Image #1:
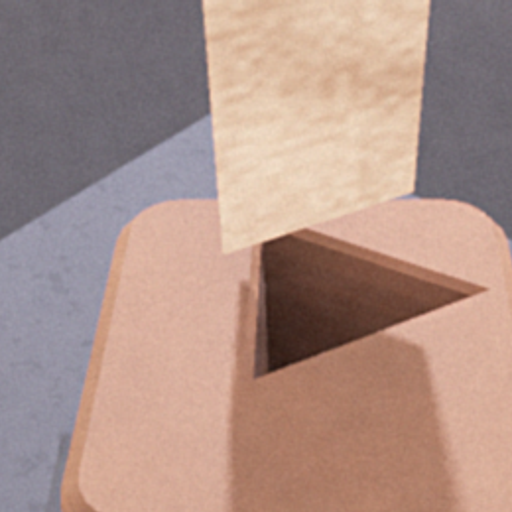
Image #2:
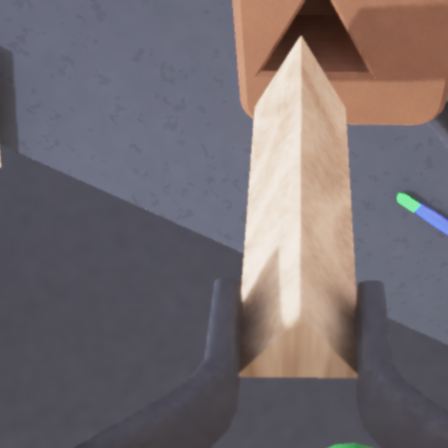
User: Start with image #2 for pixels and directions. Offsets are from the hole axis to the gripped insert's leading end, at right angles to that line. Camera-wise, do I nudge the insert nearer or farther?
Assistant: nearer

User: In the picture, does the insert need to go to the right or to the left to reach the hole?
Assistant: It needs to go to the right.

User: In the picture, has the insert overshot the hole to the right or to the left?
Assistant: It has overshot to the left.
